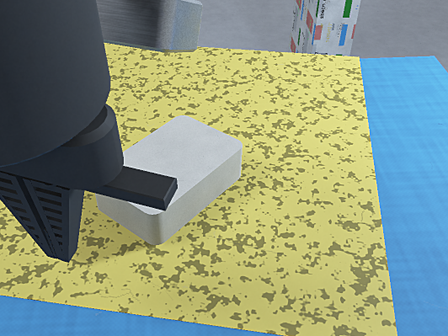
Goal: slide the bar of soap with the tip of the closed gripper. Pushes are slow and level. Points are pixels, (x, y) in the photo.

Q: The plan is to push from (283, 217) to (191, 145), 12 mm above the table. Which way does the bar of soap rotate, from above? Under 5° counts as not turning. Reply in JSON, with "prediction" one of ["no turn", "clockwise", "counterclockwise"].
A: {"prediction": "counterclockwise"}
